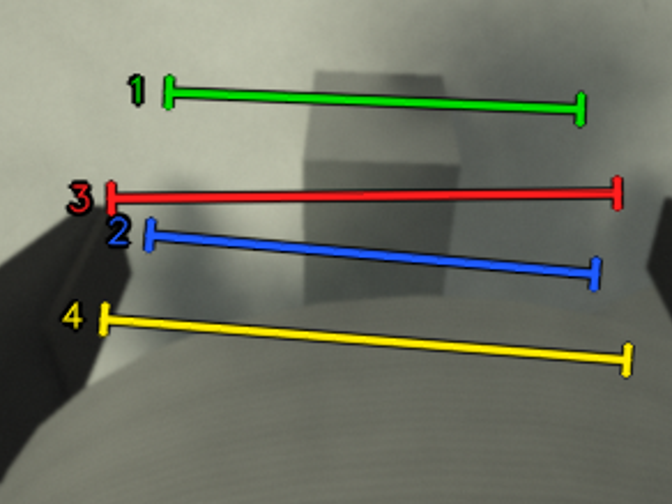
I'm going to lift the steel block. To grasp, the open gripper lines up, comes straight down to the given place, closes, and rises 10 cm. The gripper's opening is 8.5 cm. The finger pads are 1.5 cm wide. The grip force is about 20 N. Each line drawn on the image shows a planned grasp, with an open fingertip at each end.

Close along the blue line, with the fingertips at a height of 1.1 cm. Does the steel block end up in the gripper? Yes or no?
Yes
